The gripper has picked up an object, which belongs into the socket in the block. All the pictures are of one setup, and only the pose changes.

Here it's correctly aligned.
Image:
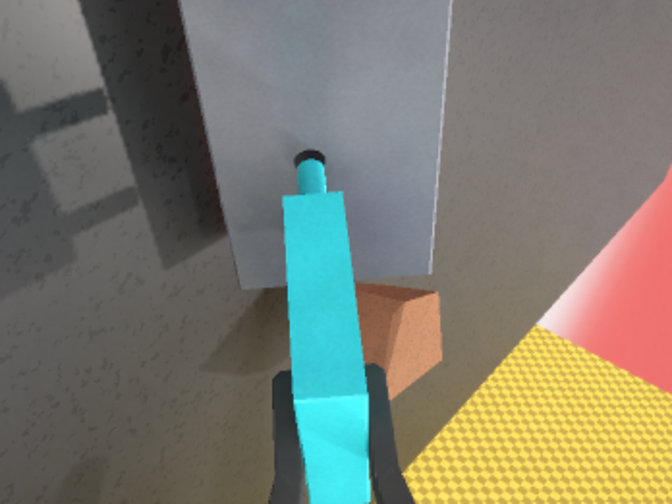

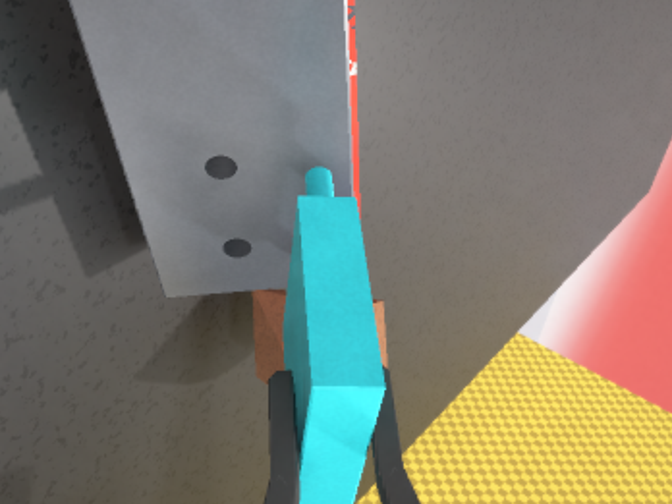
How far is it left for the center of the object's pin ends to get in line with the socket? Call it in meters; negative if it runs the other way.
0.017

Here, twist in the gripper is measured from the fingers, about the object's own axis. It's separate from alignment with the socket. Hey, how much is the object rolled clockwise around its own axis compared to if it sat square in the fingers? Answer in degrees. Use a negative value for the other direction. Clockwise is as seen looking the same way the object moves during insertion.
9

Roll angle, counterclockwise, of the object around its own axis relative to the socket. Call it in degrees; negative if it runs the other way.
-9

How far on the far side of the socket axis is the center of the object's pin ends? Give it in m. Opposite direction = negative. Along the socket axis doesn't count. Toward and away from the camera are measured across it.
0.003
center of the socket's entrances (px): (229, 210)

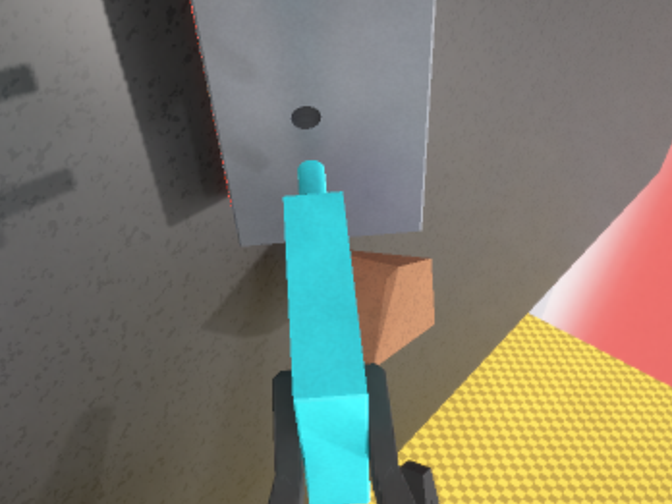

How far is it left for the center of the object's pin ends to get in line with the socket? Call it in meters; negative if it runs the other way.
0.000

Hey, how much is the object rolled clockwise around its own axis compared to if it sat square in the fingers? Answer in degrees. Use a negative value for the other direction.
0

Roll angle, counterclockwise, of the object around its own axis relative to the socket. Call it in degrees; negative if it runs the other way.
0

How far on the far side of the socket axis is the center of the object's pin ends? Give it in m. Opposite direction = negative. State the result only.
0.000
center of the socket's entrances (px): (309, 159)

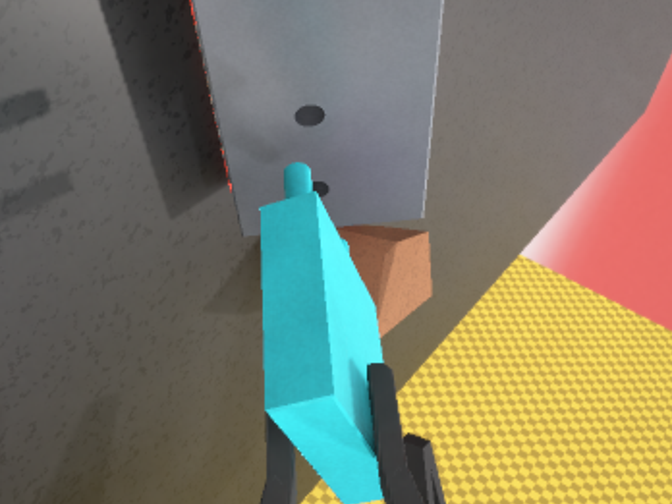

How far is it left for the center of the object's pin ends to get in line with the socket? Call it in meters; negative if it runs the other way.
0.000

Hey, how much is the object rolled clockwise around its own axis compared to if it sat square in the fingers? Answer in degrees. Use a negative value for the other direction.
-16

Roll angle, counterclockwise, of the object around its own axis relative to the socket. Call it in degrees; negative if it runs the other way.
16

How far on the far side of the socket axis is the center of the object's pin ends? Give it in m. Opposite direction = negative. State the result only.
0.000
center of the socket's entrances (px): (312, 155)

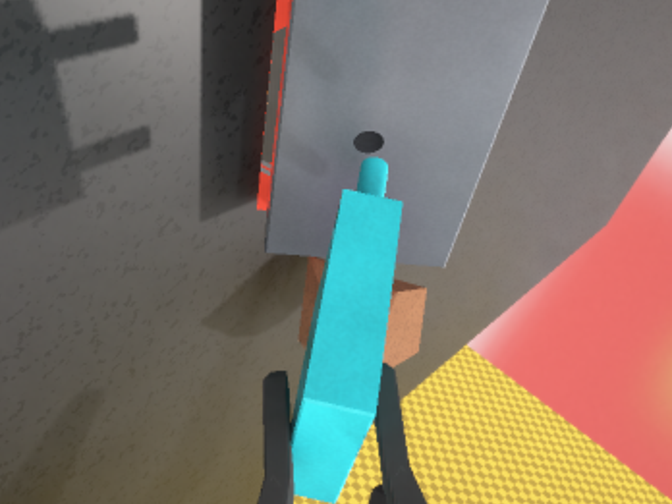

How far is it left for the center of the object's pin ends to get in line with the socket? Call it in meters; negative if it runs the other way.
0.001

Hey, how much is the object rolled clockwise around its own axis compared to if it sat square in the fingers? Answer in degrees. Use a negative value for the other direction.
11

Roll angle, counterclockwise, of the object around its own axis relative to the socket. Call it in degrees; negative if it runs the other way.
-1

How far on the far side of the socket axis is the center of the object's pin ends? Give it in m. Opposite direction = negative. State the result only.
-0.006
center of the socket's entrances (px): (359, 182)
